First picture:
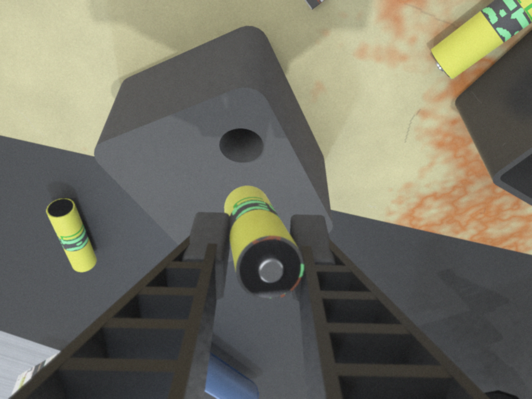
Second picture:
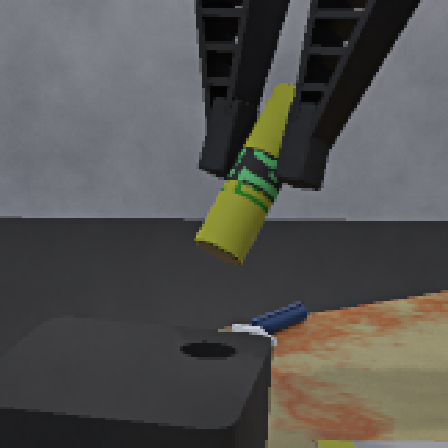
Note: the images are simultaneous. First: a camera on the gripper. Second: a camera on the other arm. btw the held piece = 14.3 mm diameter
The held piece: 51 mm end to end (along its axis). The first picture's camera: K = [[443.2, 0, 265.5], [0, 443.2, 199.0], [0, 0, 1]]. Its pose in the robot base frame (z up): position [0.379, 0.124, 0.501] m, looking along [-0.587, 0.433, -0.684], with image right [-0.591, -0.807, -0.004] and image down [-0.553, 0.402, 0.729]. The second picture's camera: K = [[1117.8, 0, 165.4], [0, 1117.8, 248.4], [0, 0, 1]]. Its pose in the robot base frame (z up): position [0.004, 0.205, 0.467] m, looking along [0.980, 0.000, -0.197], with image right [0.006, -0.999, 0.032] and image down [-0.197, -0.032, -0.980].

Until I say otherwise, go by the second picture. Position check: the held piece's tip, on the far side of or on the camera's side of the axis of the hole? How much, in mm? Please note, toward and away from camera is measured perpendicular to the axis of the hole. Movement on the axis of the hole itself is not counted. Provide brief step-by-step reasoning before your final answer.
The second picture: tip at [217, 253], hole at [208, 350]
The first picture: tip at [246, 207], hole at [241, 146]
Let g be the gap along the axis, d the offset away from the second picture's camera, and s the offset to the right in the second picture
s ≈ 1.5 mm
In the second picture it looks 26.1 mm out along the axis: 0.96 g + 0.28 d = 26.1
In the first picture it looks 19.1 mm out along the axis: 0.64 g - 0.6 d - 0.48 s = 19.1
Solving: g = 28.1 mm, d = -3.1 mm
Final answer: camera's side, 3.1 mm

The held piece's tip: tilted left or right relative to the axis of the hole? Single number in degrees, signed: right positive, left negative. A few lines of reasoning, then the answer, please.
Tip at [217, 253]
30 mm back along its center line: [267, 157]
If it were straight, that would be at [222, 141]
The difference has a component of 46.6 px right
At about 3.73 px/mm, that's 46.6 / 3.73 = 12.5 mm
Its back end leans asin(12.5 / 30) = 25° that way, so its tip points left
Final answer: -25

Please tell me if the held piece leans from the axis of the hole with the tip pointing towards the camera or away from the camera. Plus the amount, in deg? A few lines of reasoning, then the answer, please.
If it were straight, the held piece would be seen about 79° from end-on
It's seen about 102° from end-on
Its back end leans 102 - 79 = 23° away from the camera, so its tip points towards the camera
Final answer: towards, 23 degrees
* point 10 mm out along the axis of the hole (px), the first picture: [240, 165]
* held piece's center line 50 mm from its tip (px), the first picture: [270, 269]
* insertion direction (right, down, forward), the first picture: [0.00, -0.73, 0.68]
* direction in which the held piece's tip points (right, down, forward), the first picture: [-0.14, -0.24, 0.96]
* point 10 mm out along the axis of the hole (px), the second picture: [209, 315]
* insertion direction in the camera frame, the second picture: [-0.03, 0.98, 0.20]
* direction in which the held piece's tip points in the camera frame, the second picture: [-0.46, 0.87, -0.18]
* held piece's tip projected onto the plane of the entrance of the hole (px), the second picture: [213, 353]
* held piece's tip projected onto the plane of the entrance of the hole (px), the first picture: [249, 149]
